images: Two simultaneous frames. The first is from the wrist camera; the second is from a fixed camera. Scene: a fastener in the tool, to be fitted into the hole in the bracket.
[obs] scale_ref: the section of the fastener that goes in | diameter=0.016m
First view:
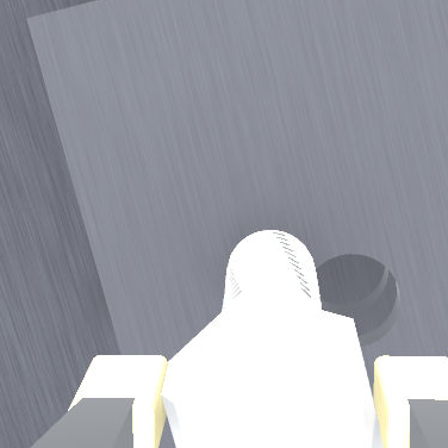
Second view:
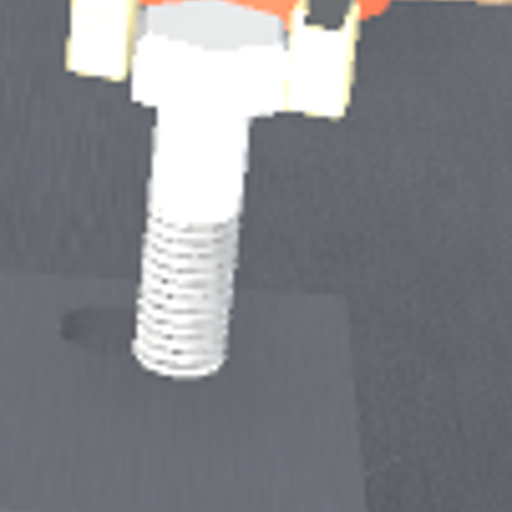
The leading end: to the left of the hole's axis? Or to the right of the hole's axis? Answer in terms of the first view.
left
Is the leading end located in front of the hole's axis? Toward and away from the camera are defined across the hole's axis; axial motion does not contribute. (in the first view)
yes
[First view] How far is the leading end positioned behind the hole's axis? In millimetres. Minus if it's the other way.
-7.5
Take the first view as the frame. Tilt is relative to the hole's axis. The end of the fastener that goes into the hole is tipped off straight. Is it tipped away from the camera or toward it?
toward
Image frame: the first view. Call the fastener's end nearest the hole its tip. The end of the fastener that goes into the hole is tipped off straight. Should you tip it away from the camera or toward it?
away
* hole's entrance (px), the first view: [351, 301]
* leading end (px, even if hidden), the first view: [270, 271]
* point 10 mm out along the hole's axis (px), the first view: [356, 319]
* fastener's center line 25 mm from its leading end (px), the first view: [271, 321]
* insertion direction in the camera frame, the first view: [0.02, -0.15, 0.99]
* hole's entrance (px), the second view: [106, 329]
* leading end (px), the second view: [179, 357]
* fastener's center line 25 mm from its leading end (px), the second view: [192, 226]
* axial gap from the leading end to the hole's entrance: 0.4 mm
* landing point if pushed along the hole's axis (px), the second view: [178, 360]
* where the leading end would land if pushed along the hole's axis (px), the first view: [270, 270]
